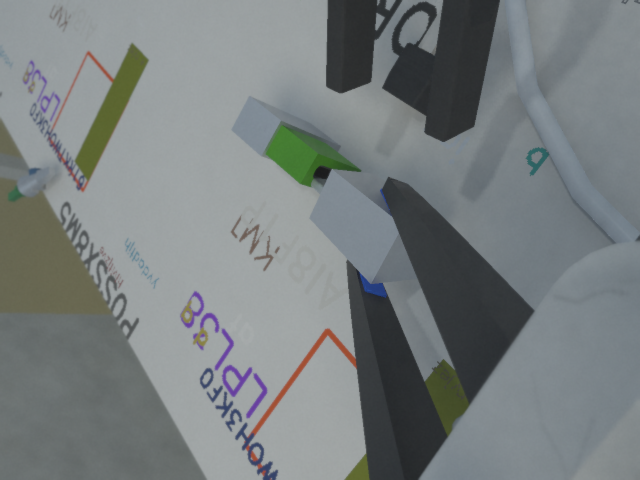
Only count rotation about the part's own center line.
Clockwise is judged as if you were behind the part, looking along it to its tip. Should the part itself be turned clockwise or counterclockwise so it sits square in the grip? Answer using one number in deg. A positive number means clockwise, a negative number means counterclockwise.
0
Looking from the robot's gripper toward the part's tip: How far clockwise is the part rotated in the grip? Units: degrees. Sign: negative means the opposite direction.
0
